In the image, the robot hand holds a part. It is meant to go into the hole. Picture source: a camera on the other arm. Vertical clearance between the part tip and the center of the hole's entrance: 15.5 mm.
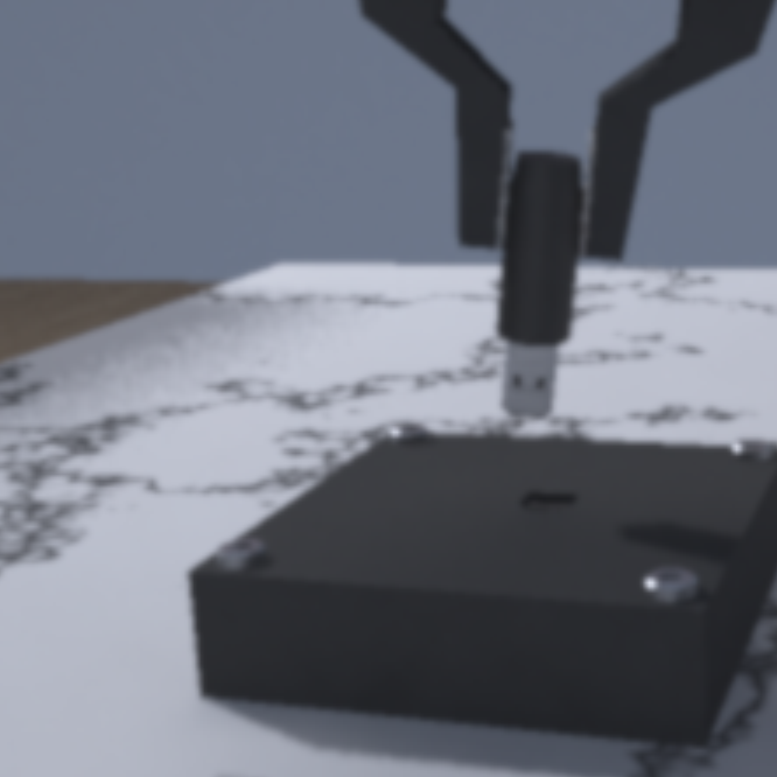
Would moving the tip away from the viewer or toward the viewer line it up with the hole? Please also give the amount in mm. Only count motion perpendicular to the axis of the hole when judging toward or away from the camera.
1.9 mm away

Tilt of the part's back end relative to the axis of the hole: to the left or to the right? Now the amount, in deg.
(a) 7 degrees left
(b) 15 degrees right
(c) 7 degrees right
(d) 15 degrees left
c

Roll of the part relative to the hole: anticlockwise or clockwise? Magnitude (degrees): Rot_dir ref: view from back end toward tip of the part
Hard to tell from this view: probably between 1 degree clockwise and 31 degrees anticlockwise. A closer look or another angle would help.
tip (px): [526, 410]
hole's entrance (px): [547, 501]
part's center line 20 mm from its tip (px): [537, 284]
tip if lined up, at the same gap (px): [543, 406]
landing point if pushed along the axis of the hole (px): [530, 505]
